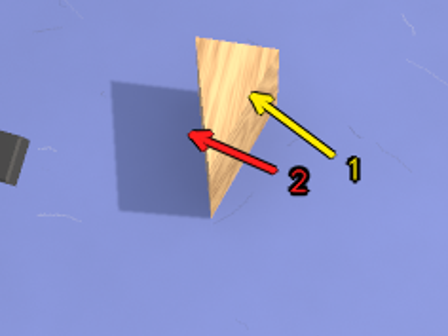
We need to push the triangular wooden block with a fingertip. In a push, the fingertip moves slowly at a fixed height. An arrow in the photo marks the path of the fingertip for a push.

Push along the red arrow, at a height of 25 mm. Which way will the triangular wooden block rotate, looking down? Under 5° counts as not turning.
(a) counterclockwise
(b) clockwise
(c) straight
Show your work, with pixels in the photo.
The push goes from (273, 170) to (192, 134).
In the photo, it goes mostly left.
The center of mass is at (228, 110). Projected to the push's height, it's at (228, 103).
The push's line passes below the center of mass.
Pushing left, below the center of mass, turns it clockwise.
Answer: b
